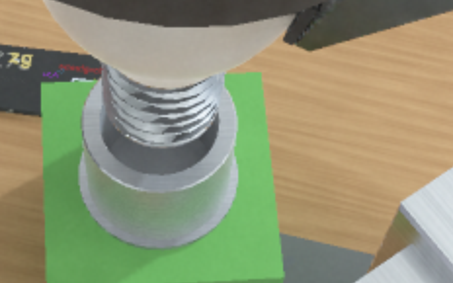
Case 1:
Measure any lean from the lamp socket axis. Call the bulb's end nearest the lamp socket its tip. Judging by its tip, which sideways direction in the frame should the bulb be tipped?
Right
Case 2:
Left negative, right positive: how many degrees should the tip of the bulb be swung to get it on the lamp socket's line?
2°
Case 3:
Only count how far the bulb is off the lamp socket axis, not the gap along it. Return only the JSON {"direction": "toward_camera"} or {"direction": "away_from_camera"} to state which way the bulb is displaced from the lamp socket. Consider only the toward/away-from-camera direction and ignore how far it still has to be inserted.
{"direction": "away_from_camera"}
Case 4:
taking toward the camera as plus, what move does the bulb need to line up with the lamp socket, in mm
+1.1 mm
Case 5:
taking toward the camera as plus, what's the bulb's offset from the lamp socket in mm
-1.1 mm
